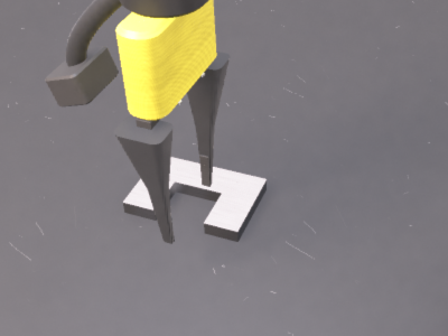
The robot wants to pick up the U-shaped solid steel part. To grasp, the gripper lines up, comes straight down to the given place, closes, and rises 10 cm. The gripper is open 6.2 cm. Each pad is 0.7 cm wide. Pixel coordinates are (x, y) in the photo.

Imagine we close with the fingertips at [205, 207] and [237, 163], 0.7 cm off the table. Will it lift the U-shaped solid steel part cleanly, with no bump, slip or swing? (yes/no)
yes
